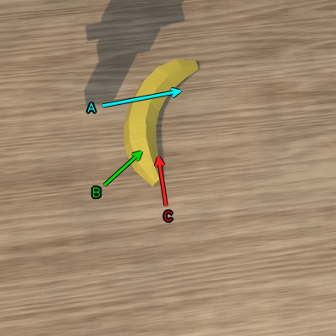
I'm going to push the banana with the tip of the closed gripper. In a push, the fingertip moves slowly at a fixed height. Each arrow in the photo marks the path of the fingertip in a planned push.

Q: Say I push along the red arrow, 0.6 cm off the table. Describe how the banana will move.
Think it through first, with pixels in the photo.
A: The push goes from (165, 204) to (158, 158).
In the photo, it goes mostly up.
The center of mass is at (152, 110).
The push's line passes through the center of mass.
Pushing up, through the center of mass, slides it with almost no turn.
Answer: It slides along with almost no turn.
